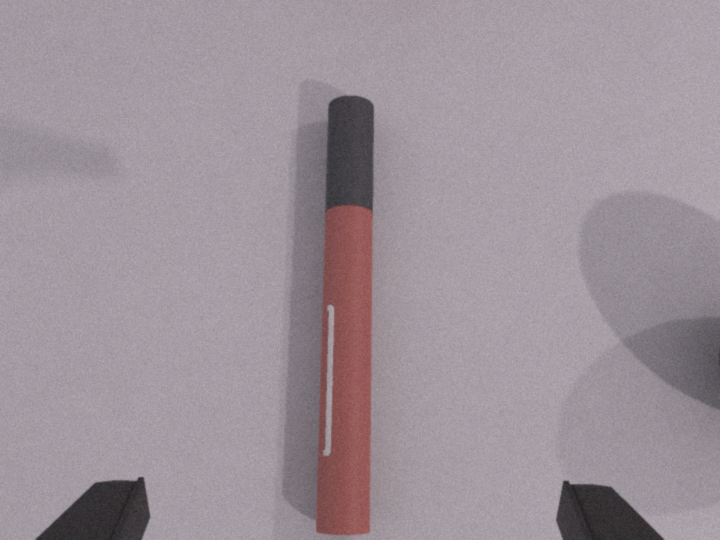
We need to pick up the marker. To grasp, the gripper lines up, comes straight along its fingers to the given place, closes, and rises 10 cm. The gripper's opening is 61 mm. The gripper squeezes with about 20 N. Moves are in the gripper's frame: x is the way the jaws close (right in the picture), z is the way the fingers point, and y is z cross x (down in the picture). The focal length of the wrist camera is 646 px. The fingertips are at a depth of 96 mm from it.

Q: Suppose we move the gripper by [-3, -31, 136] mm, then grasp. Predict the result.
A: The fingers miss it, and close on air.
